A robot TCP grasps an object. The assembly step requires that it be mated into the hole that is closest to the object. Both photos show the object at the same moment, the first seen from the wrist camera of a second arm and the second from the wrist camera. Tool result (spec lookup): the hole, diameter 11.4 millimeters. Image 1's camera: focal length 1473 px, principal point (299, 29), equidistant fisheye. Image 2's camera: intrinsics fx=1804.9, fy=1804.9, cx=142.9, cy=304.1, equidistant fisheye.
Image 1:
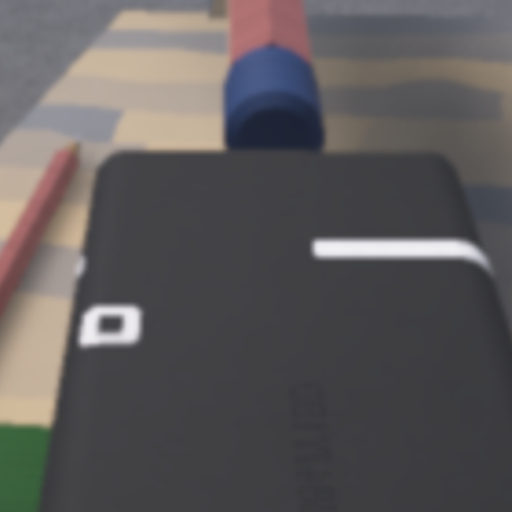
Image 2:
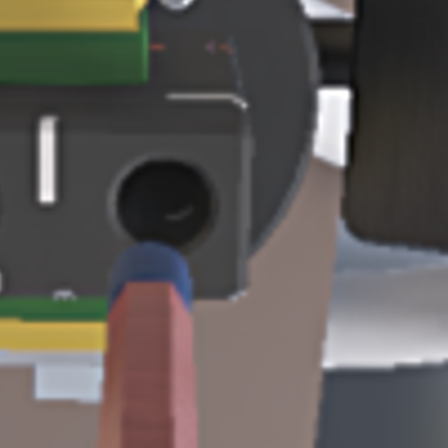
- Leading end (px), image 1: (274, 142)
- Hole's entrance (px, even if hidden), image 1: (289, 289)
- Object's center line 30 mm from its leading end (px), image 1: (265, 17)
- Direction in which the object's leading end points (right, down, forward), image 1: [0.05, 0.34, -0.94]
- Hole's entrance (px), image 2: (163, 206)
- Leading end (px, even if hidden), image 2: (149, 277)
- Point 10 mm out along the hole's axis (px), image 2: (163, 231)
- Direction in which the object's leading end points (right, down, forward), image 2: [0.01, -0.34, 0.94]
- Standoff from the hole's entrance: 26 mm
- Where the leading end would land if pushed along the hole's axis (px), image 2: (150, 206)
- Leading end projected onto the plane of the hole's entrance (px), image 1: (288, 309)
